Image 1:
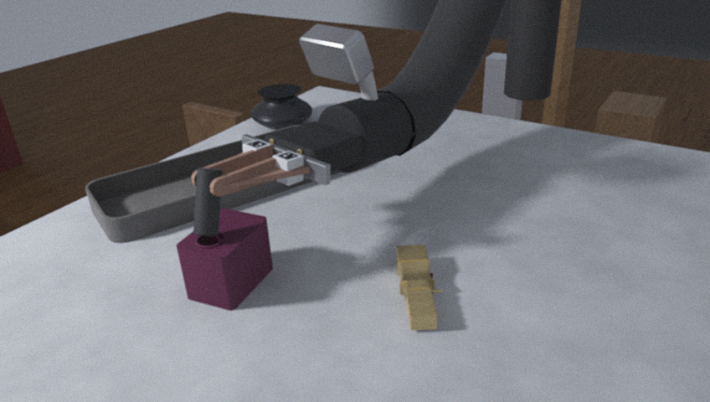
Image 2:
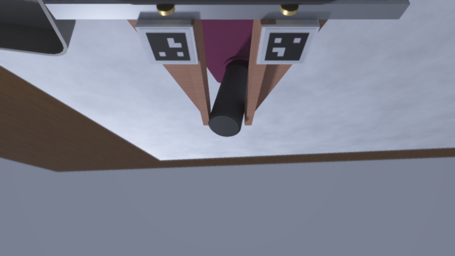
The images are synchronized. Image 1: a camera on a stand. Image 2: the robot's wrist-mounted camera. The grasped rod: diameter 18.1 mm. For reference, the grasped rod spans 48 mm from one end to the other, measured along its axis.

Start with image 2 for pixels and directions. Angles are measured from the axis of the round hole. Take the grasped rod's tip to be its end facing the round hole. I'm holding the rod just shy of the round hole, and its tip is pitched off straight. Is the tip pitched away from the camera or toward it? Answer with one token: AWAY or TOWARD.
AWAY
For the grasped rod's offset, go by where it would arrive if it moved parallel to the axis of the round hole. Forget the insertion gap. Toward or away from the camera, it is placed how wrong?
Too far away from the camera
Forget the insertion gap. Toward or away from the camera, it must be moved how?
Toward the camera
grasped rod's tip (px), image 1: (206, 234)
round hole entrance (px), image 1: (210, 238)
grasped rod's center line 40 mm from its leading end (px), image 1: (209, 180)
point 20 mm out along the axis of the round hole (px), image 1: (205, 215)
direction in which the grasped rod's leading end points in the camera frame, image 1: [-0.08, 0.99, 0.09]
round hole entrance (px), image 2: (239, 68)
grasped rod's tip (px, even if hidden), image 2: (237, 75)
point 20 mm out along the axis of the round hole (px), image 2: (240, 94)
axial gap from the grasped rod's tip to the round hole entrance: 4.5 mm
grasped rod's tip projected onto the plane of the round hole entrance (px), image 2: (237, 70)
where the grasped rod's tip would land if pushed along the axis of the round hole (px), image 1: (207, 239)
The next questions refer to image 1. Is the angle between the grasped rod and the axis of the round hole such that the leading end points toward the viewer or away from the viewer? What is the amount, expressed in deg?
toward, 20.6°
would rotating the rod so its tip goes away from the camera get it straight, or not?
yes
